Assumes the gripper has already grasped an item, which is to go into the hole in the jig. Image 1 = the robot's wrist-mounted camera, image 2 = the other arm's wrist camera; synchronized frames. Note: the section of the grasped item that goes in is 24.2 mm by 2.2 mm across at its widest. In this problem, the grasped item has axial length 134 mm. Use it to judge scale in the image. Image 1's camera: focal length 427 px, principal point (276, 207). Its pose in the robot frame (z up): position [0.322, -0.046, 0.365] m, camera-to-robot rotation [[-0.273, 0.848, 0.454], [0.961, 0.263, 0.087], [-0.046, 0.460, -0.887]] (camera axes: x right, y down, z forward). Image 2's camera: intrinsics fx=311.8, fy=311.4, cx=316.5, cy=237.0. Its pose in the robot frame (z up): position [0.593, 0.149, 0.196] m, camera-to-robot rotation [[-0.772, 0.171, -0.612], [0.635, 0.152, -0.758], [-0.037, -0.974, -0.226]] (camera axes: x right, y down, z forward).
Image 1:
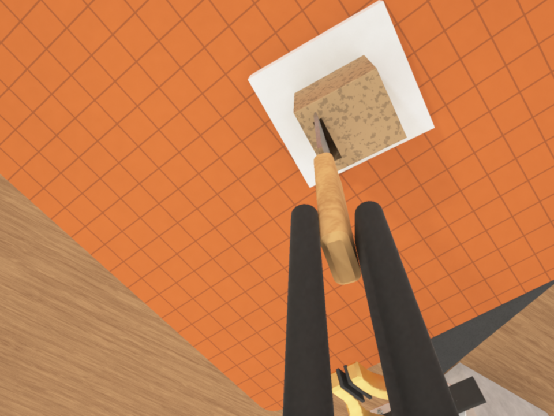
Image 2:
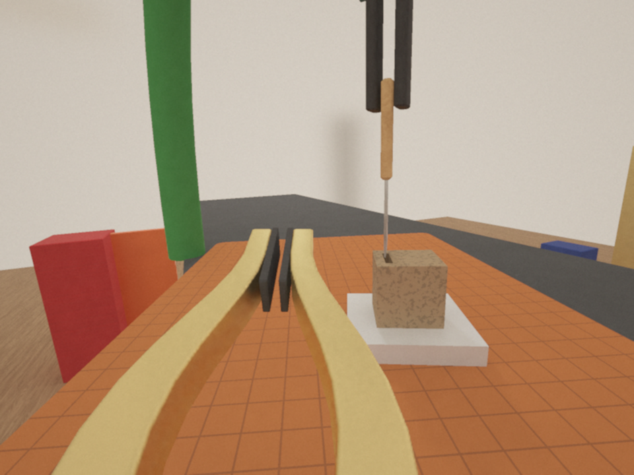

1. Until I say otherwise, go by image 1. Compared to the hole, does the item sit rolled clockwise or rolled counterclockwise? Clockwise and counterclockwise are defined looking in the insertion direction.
Clockwise
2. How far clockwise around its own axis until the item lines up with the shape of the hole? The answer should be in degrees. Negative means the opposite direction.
-9
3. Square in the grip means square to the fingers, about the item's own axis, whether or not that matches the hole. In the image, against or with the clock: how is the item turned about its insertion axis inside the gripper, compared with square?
against the clock
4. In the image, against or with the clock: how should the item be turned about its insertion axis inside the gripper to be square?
with the clock
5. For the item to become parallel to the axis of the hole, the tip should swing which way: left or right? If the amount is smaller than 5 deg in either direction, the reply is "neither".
neither
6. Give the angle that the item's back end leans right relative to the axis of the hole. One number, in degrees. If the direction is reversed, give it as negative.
0
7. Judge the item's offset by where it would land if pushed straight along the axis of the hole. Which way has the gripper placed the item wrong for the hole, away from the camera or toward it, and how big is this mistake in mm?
Toward the camera, 6.8 mm.
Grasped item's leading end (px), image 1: (321, 131)
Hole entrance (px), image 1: (327, 140)
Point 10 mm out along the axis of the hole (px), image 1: (328, 145)
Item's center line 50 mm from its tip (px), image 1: (326, 162)
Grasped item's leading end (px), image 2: (385, 253)
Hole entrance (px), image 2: (387, 258)
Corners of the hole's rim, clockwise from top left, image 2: (381, 253), (388, 253), (393, 263), (385, 263)
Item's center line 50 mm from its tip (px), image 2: (386, 193)
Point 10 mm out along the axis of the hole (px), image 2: (387, 246)
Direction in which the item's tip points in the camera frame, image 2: [0.04, 0.97, 0.23]
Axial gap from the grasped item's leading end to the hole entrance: 1.6 mm
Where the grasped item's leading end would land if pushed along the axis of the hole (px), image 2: (385, 255)
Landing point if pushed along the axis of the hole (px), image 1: (321, 130)
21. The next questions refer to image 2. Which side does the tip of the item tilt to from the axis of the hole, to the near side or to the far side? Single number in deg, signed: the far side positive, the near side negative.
0
